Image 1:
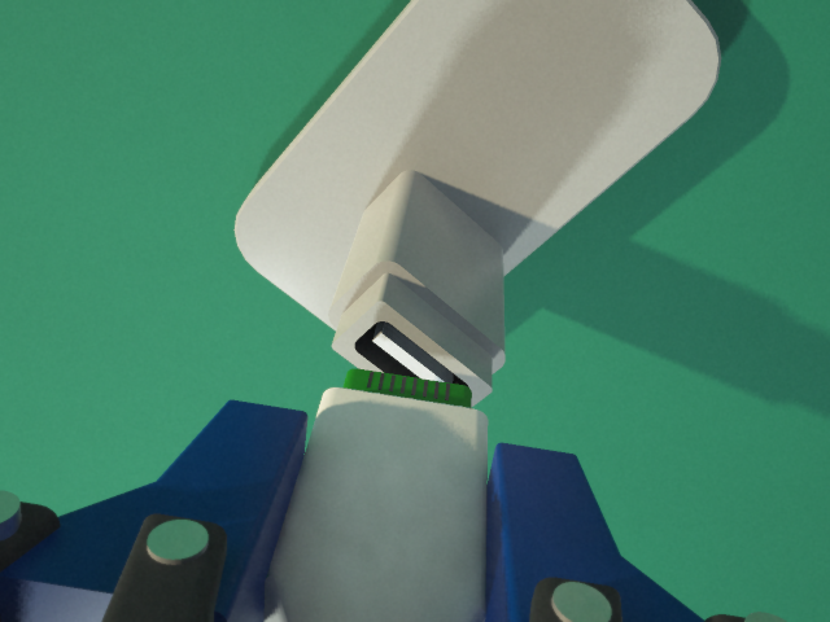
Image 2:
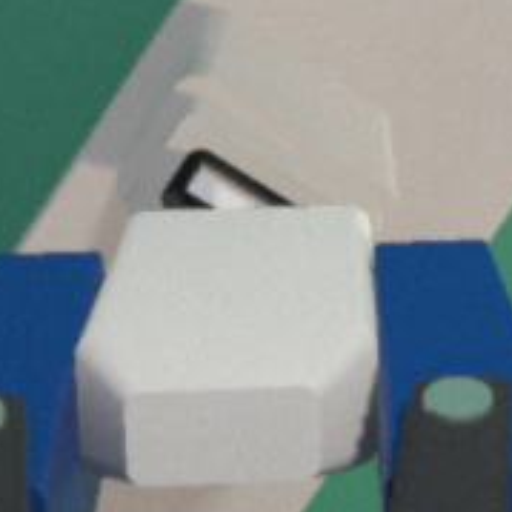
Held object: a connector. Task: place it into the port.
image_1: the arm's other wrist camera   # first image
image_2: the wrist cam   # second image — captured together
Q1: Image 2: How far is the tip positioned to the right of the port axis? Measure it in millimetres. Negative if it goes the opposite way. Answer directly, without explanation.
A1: 0.1

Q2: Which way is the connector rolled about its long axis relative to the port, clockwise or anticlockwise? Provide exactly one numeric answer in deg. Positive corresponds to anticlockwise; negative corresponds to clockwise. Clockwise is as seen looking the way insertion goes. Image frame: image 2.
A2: 35

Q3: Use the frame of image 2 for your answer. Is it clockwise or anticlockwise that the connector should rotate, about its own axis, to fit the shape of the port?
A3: clockwise

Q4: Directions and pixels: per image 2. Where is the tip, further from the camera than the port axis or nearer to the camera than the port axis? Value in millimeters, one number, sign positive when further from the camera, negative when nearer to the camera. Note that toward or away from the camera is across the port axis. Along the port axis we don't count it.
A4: 0.0

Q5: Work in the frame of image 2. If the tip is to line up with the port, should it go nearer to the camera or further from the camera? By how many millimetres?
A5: 0.0 mm
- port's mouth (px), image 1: [412, 368]
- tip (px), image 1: [407, 394]
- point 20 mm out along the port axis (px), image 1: [397, 466]
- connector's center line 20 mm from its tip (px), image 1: [390, 503]
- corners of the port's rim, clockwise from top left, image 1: [349, 346], [382, 317], [474, 389], [440, 415]
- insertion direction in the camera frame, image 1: [0.09, -0.54, 0.84]
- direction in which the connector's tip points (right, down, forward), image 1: [0.09, -0.54, 0.84]
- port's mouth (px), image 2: [254, 222]
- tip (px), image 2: [252, 242]
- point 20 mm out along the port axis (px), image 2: [243, 295]
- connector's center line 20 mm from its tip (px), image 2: [240, 321]
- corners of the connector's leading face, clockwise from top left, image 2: [156, 209], [346, 204], [348, 274], [158, 280]
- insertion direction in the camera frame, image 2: [-0.06, -0.16, 0.99]
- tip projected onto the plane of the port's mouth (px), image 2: [255, 222]
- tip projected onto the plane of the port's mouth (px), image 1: [411, 368]

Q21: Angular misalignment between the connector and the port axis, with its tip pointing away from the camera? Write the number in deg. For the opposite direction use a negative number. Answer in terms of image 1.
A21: 0
